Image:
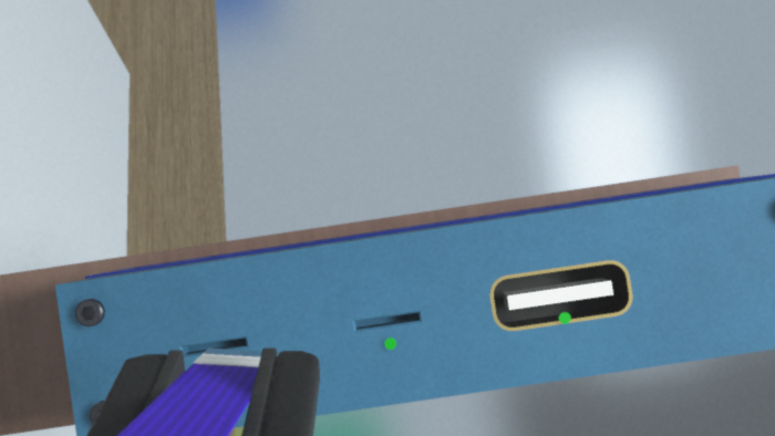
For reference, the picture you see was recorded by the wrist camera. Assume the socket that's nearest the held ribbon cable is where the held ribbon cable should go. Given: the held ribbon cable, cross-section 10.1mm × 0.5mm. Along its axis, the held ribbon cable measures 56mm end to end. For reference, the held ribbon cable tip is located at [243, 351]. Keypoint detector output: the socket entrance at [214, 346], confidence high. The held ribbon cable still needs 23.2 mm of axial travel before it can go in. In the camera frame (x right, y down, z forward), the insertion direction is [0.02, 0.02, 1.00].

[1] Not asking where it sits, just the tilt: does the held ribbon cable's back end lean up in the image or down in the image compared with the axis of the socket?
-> down

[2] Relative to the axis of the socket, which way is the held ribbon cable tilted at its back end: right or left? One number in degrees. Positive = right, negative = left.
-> 1

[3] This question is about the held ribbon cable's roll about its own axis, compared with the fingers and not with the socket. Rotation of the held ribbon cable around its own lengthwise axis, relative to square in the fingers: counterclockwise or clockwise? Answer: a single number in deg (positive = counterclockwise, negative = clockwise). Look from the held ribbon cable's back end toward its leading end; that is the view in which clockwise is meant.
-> -5

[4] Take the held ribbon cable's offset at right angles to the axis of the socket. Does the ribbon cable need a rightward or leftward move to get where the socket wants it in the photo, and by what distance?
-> Leftward, 9.1 mm

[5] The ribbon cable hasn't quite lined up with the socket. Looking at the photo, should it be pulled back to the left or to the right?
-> It should be pulled back to the left.

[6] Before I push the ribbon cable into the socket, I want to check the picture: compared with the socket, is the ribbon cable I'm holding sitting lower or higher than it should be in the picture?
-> higher

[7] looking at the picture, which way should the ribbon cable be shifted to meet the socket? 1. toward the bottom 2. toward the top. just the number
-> 1

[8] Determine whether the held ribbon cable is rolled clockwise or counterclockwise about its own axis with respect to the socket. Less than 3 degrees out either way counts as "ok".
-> clockwise

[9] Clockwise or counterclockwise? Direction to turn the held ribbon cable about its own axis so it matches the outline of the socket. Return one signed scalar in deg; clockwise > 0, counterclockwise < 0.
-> -12
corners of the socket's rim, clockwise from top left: [181, 347], [245, 337], [246, 346], [182, 355]
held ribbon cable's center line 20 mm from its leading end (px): [216, 384]
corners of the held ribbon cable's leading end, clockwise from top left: [208, 348], [278, 352], [278, 355], [208, 351]
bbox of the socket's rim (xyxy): [181, 337, 246, 355]
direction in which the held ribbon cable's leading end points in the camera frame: [0.01, -0.03, 1.00]
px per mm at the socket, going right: 5.8
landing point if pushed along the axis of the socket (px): [267, 330]
